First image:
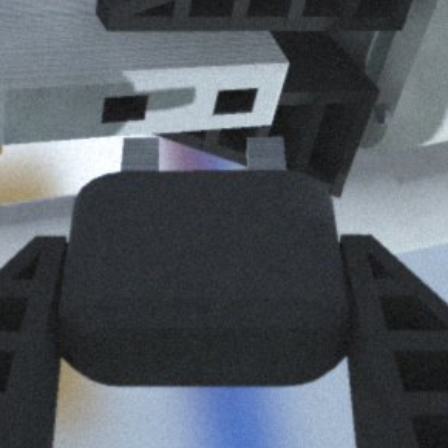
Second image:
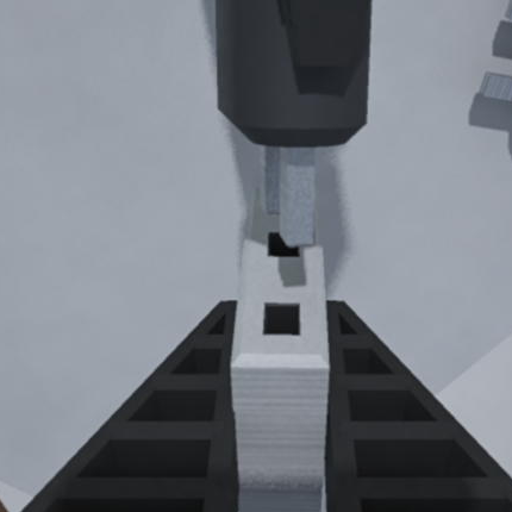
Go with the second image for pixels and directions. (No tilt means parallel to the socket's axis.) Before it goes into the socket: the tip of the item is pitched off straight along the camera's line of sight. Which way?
Toward the lens

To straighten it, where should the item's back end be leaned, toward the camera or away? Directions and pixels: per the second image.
It should be leaned toward the camera.
